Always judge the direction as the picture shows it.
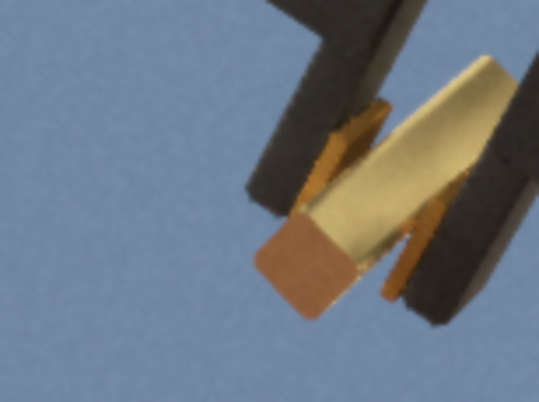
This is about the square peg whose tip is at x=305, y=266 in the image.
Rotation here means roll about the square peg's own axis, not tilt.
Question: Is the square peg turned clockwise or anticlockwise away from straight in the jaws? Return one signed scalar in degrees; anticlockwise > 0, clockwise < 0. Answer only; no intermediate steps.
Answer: -14
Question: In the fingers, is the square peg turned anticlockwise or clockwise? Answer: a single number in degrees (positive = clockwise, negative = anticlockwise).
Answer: +14
